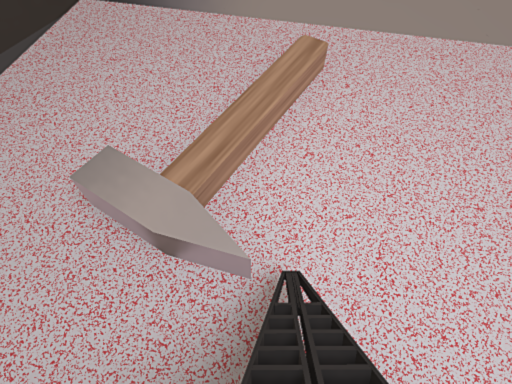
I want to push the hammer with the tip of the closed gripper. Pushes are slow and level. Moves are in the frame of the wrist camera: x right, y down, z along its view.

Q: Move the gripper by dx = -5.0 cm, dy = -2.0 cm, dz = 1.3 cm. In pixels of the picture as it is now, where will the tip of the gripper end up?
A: [198, 233]

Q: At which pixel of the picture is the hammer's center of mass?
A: [166, 196]

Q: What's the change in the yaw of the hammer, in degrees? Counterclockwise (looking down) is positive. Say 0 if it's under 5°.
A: -10
